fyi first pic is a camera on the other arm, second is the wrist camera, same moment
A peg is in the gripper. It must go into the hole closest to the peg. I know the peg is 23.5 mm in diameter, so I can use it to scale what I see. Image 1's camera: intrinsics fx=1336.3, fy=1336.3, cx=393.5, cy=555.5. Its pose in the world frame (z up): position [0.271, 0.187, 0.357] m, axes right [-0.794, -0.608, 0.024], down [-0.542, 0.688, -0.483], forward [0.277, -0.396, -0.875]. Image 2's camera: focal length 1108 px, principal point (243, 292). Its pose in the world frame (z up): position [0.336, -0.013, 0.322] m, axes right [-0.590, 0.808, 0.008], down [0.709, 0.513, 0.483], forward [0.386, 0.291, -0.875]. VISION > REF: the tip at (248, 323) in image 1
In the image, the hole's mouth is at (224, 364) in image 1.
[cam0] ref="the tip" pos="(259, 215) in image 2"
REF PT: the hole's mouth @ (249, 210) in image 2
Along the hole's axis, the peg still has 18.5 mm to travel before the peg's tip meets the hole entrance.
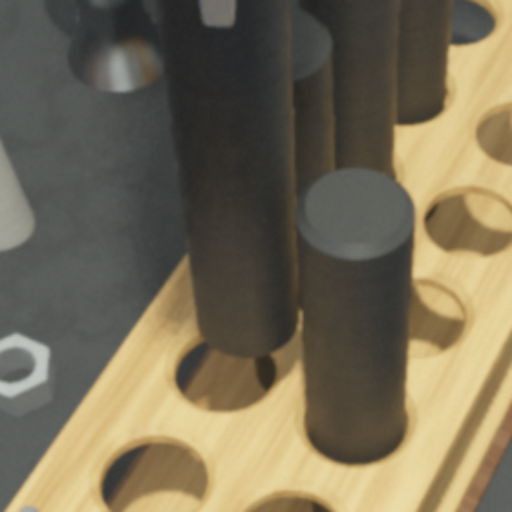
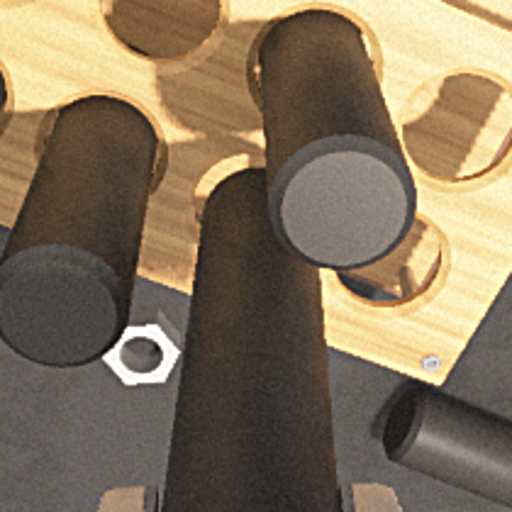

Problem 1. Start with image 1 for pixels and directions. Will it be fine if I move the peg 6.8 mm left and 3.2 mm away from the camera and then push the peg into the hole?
Yes. It's already straight, so go ahead.
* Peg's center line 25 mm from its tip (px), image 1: (242, 246)
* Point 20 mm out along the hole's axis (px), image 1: (217, 312)
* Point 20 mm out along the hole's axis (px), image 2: (250, 250)
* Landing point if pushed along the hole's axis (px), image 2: (257, 180)
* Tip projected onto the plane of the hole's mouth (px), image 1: (254, 372)

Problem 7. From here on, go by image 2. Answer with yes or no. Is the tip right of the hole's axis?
Yes

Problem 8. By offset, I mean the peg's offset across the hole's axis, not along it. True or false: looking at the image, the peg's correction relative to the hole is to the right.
False
